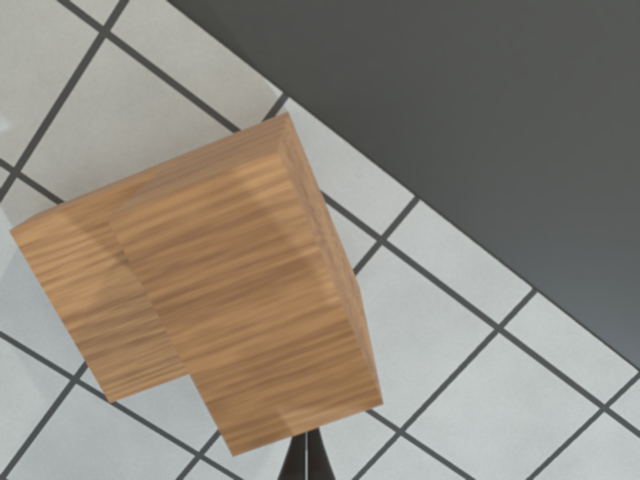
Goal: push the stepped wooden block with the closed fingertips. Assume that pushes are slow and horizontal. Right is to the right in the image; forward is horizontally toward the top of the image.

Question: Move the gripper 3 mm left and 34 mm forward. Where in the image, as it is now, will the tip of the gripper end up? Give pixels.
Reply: (292, 312)

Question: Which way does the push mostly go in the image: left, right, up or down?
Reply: up

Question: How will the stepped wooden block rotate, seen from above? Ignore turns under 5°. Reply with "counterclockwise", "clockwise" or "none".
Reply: counterclockwise
